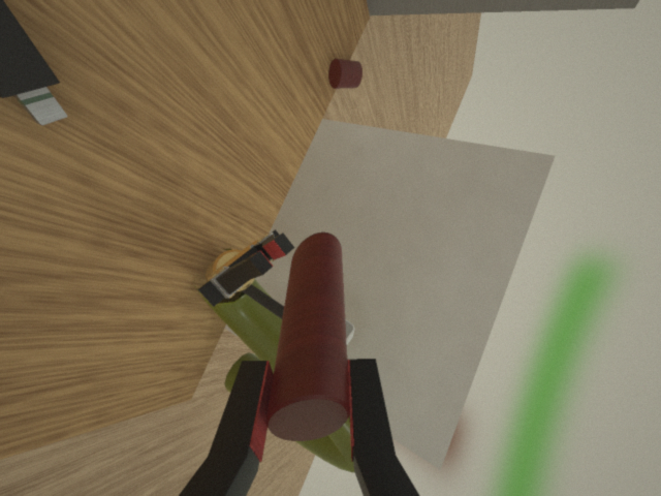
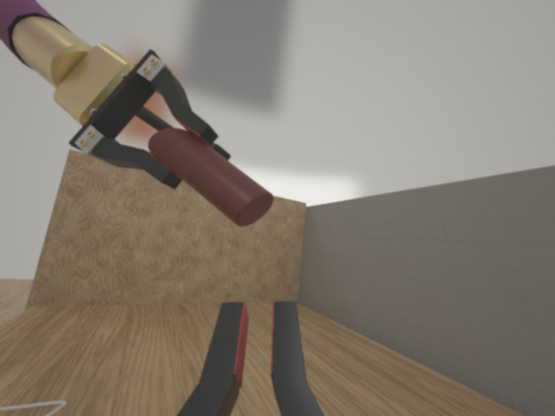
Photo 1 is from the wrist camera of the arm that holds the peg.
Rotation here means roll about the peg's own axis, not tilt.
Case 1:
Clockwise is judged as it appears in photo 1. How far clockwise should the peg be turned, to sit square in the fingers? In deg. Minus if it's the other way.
-22
